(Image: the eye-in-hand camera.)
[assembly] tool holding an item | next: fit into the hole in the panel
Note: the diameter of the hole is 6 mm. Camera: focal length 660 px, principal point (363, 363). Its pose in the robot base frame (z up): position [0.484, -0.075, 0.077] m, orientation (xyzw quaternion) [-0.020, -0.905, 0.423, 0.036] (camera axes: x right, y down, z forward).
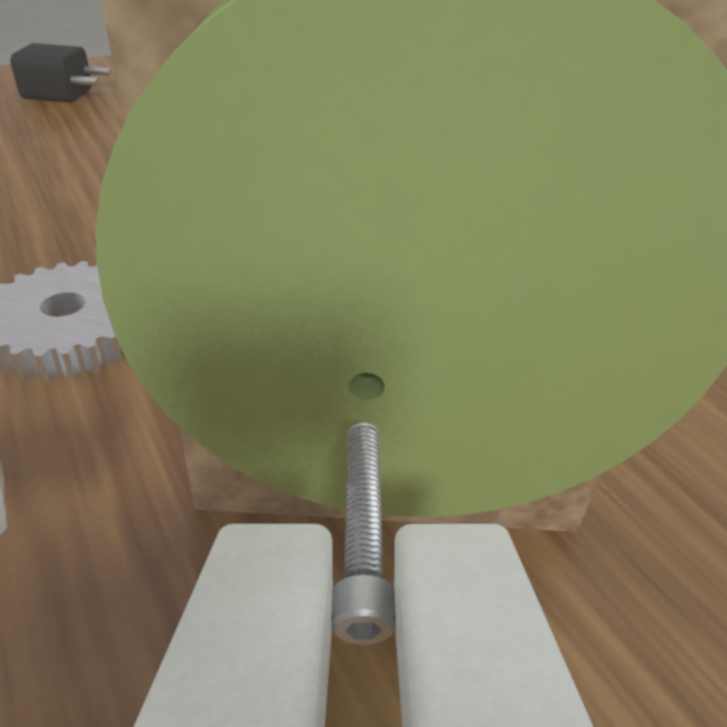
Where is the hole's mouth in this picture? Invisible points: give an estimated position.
(366, 386)
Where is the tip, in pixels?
(363, 433)
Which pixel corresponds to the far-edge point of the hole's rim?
(366, 399)
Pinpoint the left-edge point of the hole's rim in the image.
(348, 385)
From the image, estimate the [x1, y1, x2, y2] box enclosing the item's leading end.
[348, 422, 378, 443]
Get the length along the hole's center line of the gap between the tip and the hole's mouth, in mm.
8.9 mm
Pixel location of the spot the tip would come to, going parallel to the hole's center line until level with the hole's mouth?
(365, 394)
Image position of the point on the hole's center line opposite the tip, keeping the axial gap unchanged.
(364, 425)
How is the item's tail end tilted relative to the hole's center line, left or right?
right
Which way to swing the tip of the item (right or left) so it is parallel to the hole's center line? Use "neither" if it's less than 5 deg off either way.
neither
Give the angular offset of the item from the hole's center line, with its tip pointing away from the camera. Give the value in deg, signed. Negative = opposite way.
-0.1
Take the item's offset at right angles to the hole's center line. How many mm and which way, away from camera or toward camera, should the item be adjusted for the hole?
1.8 mm toward the camera.
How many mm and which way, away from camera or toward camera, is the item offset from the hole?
1.8 mm away from the camera.
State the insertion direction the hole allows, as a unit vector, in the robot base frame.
[-0.10, -0.99, 0.00]
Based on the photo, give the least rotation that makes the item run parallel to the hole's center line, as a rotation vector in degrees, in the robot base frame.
[0, 0, -2]
